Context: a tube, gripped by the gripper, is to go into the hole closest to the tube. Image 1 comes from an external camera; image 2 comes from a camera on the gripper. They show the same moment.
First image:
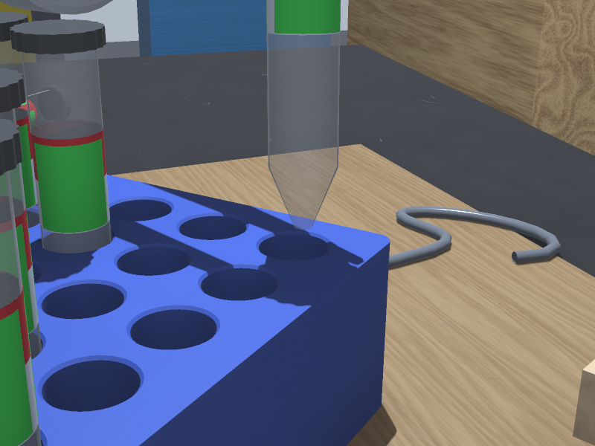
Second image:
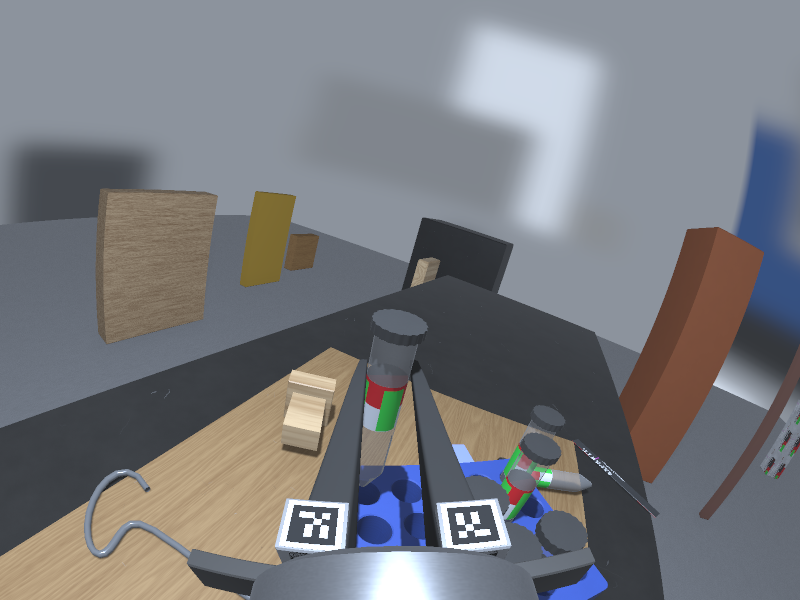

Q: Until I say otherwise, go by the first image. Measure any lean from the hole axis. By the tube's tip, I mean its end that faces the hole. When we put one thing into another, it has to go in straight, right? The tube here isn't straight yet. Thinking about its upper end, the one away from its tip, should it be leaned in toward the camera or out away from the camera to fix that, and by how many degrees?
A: In toward the camera, 6 degrees.

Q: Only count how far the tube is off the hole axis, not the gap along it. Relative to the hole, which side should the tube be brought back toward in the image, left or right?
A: Left

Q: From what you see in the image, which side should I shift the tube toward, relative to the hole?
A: The left

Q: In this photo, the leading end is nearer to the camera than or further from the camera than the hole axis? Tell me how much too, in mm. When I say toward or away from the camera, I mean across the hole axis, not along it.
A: 0.7 mm further
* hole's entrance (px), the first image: [294, 245]
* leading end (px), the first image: [303, 227]
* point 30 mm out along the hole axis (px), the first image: [294, 154]
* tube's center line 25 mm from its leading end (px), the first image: [303, 148]
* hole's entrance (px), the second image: [364, 491]
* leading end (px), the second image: [362, 483]
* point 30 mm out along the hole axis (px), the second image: [374, 461]
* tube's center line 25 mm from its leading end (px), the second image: [368, 459]
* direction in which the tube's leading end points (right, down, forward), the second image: [-0.20, 0.91, 0.36]
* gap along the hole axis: 5.9 mm
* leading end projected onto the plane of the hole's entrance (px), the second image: [360, 489]
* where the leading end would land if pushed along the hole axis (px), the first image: [302, 244]

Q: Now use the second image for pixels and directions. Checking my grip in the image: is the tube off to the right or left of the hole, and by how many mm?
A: Left, 2.6 mm
